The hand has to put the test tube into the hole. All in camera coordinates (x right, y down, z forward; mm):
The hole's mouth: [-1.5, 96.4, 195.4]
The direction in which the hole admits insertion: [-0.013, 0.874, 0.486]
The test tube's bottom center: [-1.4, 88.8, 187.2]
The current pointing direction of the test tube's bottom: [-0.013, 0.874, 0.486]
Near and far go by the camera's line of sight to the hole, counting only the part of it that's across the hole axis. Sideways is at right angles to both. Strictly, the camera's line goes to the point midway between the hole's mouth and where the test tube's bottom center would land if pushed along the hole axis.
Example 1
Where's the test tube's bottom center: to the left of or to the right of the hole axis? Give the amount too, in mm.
0 mm
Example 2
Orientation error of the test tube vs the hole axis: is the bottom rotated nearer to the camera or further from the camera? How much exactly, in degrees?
0°
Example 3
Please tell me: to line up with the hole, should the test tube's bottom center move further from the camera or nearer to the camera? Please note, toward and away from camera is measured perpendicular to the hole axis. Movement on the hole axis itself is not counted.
Further
